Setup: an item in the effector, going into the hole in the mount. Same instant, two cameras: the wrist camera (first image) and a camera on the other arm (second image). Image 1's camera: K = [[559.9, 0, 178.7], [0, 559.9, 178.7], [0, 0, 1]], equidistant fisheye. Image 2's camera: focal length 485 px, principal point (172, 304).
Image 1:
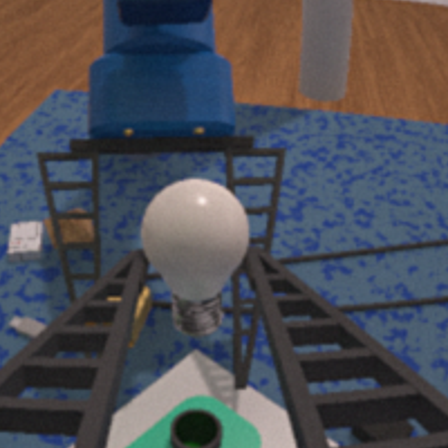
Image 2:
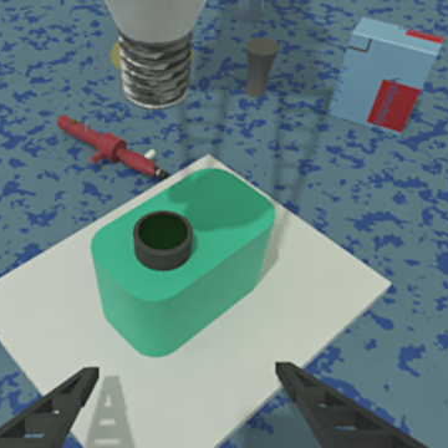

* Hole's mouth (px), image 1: (196, 429)
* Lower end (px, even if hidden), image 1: (197, 321)
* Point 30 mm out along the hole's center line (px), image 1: (196, 387)
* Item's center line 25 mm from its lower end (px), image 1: (196, 263)
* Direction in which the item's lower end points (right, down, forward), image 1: [0.04, 0.87, 0.50]
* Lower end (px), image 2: (155, 89)
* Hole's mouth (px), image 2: (162, 231)
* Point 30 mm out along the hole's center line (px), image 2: (162, 163)
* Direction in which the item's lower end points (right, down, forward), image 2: [-0.02, 0.52, 0.86]
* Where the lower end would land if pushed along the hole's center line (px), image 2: (158, 247)
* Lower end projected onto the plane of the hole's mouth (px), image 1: (197, 414)
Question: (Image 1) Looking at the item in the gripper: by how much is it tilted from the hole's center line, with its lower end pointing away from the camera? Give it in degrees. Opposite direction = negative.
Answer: -3
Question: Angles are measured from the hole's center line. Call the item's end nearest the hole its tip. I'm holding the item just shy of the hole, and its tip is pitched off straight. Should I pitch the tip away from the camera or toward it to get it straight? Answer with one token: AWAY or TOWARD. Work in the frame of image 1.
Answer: AWAY
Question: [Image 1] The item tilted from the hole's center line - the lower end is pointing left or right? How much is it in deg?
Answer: 1° right
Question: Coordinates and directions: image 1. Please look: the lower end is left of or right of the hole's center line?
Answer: Right
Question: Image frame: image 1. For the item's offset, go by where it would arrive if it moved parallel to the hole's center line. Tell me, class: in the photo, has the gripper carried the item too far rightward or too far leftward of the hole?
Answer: It has carried it too far rightward.
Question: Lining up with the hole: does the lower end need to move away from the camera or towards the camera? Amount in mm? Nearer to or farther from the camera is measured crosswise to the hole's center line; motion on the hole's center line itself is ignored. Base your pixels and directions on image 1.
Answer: 7.6 mm towards
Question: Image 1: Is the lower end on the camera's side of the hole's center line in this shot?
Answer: No
